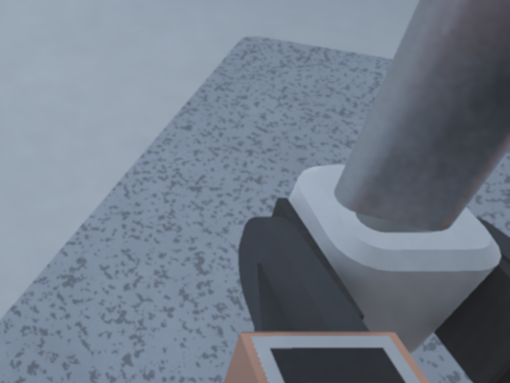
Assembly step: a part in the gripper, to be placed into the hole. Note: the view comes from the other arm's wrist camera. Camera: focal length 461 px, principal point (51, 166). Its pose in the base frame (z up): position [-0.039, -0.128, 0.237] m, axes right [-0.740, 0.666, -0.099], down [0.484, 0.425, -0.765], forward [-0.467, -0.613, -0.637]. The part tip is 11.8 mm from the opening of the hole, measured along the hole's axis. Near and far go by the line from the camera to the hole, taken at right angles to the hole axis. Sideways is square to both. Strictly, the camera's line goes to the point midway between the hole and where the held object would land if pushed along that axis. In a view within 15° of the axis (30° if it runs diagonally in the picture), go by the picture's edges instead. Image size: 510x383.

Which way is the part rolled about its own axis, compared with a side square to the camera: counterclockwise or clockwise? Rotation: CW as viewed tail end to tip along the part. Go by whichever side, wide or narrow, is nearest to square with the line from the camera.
counterclockwise
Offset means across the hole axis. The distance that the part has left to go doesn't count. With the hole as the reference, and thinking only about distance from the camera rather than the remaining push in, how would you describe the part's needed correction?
Further from the camera
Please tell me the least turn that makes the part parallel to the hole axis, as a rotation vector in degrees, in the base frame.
[-1, -6, 0]
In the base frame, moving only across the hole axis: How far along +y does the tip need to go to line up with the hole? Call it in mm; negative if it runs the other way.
+0.8
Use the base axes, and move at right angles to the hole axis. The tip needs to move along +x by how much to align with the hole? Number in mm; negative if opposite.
-14.3
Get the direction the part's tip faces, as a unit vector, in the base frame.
[-0.05, -0.04, -1.00]
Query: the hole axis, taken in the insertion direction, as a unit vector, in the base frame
[0.05, -0.05, -1.00]
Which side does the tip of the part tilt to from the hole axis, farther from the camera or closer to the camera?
farther
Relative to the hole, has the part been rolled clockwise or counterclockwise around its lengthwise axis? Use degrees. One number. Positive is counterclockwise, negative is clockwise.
-27
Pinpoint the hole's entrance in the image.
(398, 218)
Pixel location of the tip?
(391, 204)
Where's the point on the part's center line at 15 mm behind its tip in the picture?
(459, 88)
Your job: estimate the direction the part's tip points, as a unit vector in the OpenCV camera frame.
[0.11, 0.72, 0.68]
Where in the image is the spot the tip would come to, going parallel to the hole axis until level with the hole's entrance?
(348, 271)
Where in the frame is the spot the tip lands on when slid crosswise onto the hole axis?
(442, 151)
